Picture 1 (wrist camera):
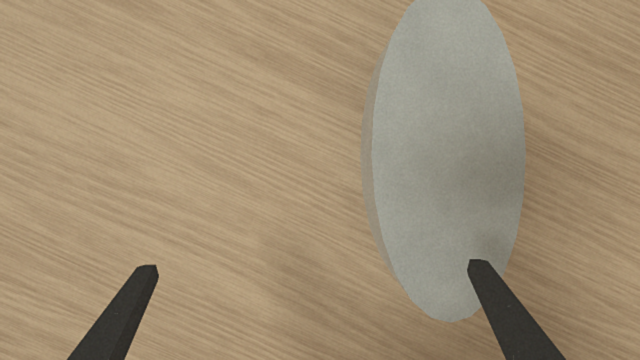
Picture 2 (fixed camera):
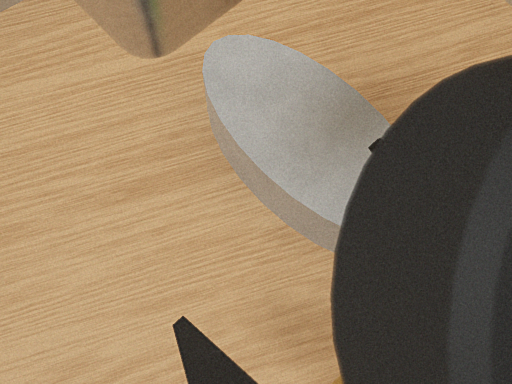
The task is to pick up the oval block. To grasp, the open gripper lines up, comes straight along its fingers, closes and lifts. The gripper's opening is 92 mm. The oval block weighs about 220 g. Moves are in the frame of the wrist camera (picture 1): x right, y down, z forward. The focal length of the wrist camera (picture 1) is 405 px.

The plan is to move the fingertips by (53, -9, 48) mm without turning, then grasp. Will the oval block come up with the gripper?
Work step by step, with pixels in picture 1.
Open fingertips: (332, 222) and (552, 219)
Their height above the table: 32 mm
Way in: clear.
The fingers overlap it by 10 mm from their tips.
Width at the pads: 56 mm
Once gripped, the pads press on it about 10° from head-on.
Weight: about 220 g
Center of mass: (434, 156)
The pads can hold that.
Answer: Yes.
